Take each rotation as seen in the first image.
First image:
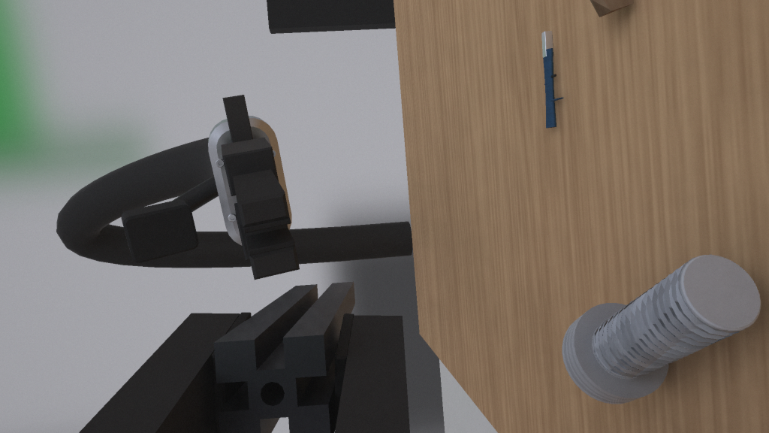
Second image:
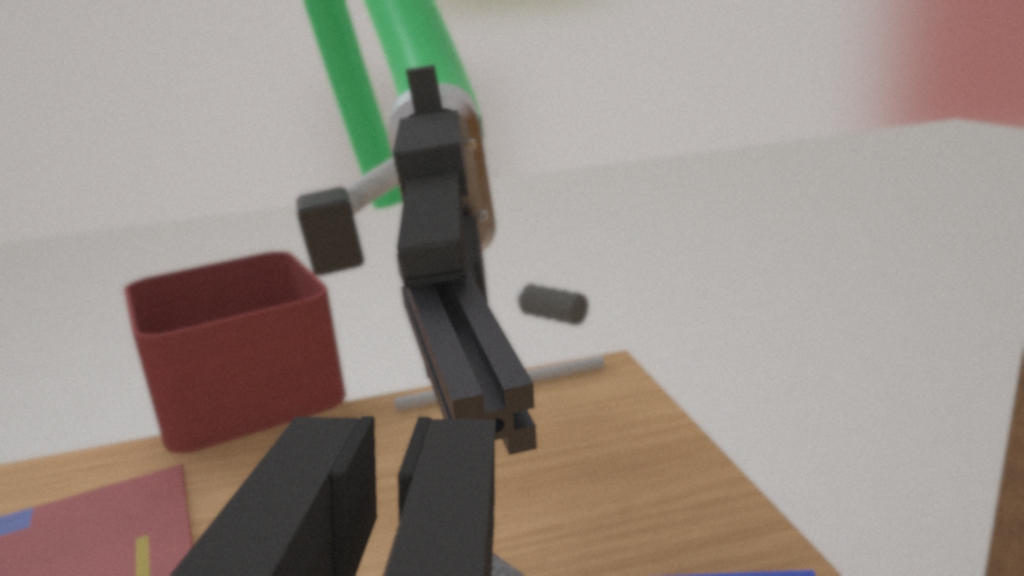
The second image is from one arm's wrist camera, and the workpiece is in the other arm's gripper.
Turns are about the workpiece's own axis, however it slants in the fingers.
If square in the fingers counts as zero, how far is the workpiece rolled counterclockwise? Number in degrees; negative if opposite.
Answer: 5

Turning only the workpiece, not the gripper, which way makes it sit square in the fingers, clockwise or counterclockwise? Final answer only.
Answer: Clockwise
